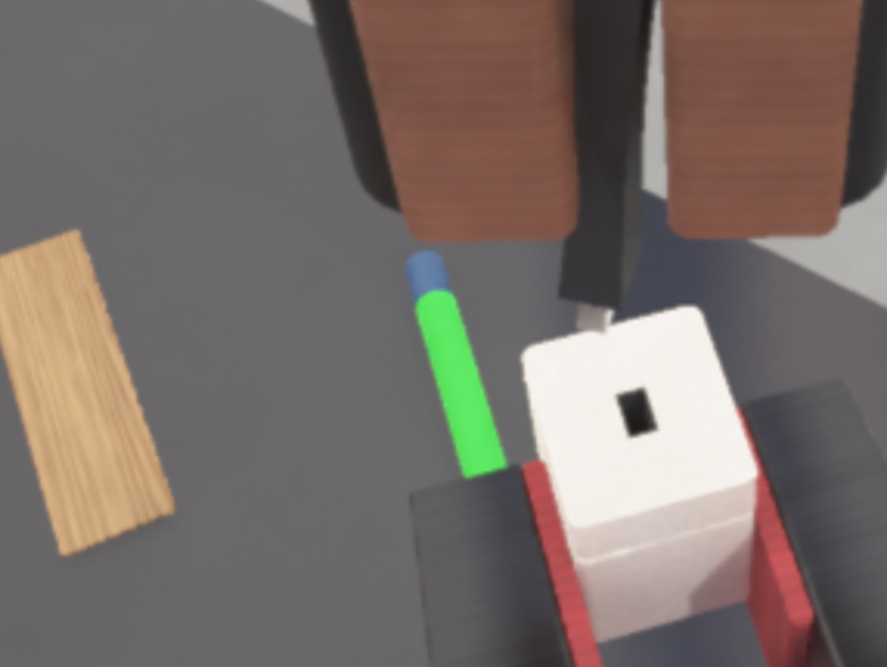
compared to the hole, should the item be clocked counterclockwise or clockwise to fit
counterclockwise
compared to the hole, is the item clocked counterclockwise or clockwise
clockwise
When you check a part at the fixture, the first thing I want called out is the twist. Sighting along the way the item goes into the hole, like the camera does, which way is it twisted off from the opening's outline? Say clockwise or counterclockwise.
clockwise
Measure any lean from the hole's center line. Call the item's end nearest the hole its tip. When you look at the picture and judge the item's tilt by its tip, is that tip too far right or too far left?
The tip is too far left.
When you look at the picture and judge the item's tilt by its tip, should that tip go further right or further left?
The tip should go further right.
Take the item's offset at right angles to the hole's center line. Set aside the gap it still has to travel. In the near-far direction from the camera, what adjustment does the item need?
Move it farther from the camera.
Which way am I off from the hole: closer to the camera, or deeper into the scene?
Closer to the camera.
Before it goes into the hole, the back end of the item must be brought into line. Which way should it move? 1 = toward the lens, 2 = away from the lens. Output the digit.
1
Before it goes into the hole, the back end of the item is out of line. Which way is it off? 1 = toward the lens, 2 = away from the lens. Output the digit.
2
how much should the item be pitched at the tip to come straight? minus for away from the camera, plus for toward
-3°
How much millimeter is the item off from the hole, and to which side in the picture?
2.3 mm to the left
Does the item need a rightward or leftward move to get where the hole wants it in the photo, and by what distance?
Rightward, 2.3 mm
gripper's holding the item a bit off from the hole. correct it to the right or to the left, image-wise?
to the right
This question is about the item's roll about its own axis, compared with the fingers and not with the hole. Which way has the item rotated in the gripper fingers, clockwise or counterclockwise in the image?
Clockwise
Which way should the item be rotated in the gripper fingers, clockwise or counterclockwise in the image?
Counterclockwise
